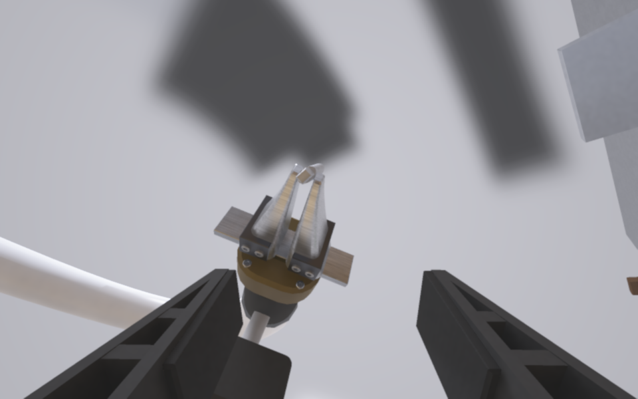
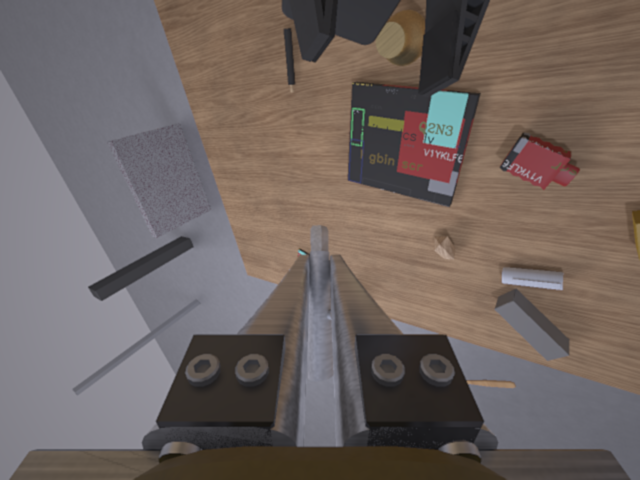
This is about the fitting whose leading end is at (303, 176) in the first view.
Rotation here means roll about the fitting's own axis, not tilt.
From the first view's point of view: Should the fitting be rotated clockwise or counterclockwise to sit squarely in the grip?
counterclockwise
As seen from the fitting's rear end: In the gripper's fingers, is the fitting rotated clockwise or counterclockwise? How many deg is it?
27 degrees counterclockwise
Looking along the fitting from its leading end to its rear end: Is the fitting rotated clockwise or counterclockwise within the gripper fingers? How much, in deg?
27 degrees clockwise
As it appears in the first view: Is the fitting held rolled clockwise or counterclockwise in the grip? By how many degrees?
27 degrees clockwise
